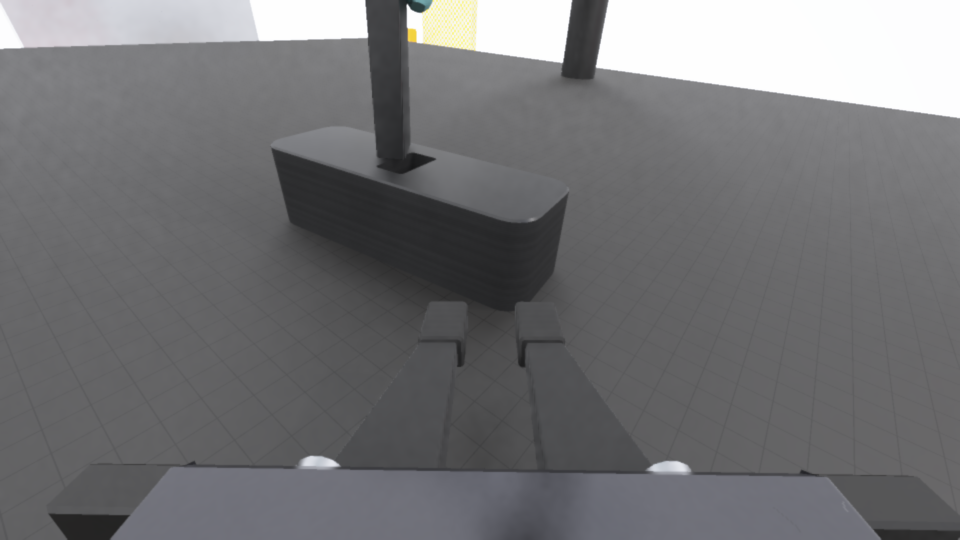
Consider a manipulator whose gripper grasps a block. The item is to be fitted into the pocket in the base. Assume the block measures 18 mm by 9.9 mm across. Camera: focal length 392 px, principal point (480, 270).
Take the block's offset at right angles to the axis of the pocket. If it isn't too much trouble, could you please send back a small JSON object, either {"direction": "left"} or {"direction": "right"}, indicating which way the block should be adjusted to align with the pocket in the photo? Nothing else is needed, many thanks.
{"direction": "right"}

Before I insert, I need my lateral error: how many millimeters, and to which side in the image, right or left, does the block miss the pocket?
4.2 mm, left

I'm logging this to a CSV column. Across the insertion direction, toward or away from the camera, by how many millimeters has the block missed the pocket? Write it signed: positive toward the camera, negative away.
-11.9

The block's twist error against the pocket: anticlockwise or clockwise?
The twist error is anticlockwise.

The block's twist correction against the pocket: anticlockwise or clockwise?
The twist correction is clockwise.
